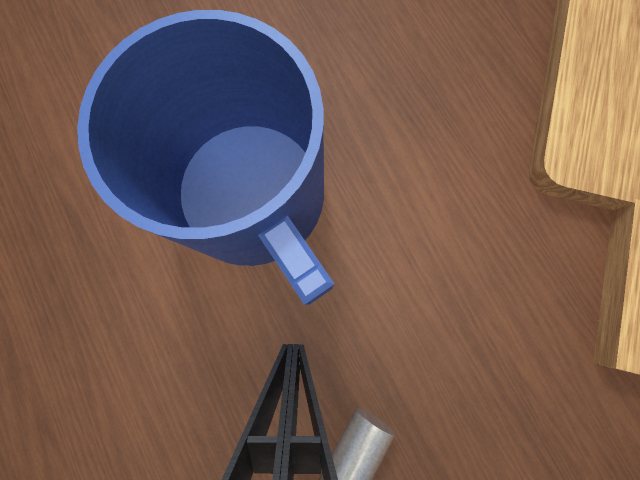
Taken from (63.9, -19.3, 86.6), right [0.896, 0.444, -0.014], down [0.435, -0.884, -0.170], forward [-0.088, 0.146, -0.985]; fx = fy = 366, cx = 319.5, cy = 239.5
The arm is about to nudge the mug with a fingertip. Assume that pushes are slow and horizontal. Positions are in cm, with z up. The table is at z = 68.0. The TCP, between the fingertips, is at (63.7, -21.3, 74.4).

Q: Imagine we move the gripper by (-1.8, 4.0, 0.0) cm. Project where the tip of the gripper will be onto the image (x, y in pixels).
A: (299, 223)

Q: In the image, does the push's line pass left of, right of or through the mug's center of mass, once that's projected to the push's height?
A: Right of it

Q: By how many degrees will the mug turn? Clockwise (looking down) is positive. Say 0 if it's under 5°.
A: -15

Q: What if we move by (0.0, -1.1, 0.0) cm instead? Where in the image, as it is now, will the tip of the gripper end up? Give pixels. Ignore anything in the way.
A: (278, 389)

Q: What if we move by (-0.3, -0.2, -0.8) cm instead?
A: (286, 355)

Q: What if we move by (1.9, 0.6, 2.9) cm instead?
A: (366, 385)

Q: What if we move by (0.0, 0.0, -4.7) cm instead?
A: (302, 341)
